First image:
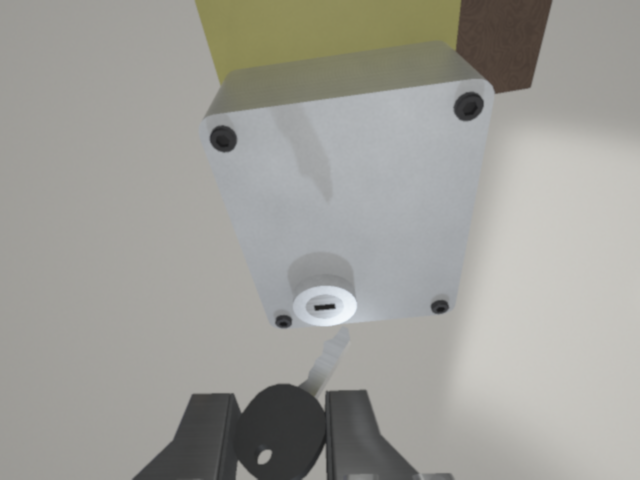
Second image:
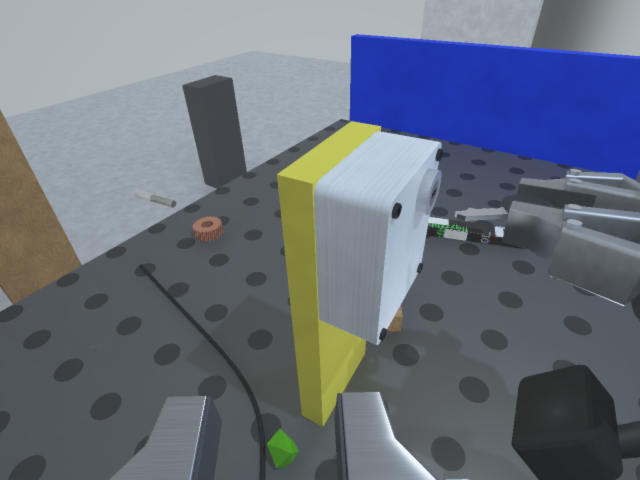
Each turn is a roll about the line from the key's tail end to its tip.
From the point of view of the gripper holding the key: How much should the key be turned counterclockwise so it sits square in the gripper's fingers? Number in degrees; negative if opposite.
-11
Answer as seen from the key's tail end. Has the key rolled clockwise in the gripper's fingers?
no
